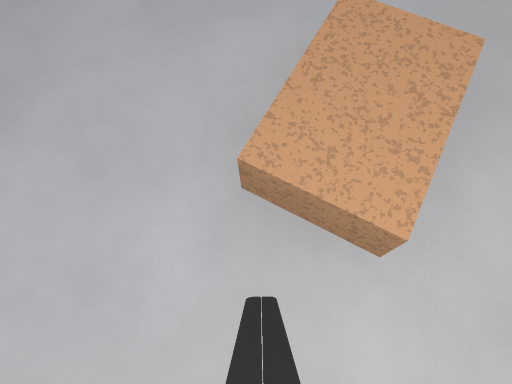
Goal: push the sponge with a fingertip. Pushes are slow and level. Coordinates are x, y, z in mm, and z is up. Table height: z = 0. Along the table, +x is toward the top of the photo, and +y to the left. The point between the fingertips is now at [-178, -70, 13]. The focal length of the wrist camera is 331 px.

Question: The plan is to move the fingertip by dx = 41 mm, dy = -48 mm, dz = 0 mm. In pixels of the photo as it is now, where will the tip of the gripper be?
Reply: [384, 191]

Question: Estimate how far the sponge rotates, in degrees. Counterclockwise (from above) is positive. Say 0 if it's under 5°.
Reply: 15

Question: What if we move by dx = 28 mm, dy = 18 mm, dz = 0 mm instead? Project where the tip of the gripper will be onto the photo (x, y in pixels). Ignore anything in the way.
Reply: [213, 224]
